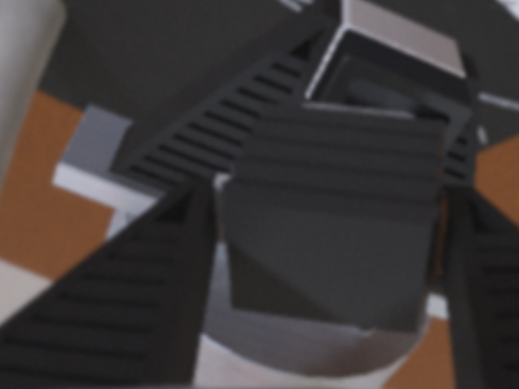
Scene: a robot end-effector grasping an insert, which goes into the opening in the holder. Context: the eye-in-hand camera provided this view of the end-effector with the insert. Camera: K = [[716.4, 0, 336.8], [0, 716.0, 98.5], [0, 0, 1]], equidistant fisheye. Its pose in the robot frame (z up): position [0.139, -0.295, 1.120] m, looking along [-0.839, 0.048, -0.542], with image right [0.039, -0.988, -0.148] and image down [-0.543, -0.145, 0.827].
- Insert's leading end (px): (357, 138)
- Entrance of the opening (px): (388, 123)
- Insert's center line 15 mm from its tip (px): (342, 197)
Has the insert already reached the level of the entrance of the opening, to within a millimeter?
No
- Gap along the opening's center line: 7 mm
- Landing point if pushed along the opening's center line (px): (356, 113)
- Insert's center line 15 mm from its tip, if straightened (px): (358, 203)
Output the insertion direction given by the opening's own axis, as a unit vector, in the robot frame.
[-0.42, 0.11, -0.90]
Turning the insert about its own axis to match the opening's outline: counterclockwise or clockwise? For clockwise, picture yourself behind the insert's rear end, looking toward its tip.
Clockwise
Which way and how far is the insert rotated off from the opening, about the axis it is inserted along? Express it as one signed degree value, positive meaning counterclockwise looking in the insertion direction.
+23°
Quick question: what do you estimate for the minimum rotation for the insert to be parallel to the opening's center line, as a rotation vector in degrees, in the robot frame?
[7, -3, -4]
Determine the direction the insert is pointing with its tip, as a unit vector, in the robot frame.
[-0.47, -0.04, -0.88]
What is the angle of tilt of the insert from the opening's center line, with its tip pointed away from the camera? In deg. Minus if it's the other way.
4
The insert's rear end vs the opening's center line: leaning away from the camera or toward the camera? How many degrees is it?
4° toward
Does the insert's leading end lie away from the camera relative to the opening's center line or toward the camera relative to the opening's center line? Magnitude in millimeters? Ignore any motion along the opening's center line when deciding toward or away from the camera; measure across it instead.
2 mm toward
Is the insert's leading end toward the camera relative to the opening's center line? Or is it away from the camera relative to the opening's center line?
Toward
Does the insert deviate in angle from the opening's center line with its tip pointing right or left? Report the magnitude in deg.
8° right
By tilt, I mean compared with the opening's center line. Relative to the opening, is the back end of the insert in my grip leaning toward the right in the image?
No
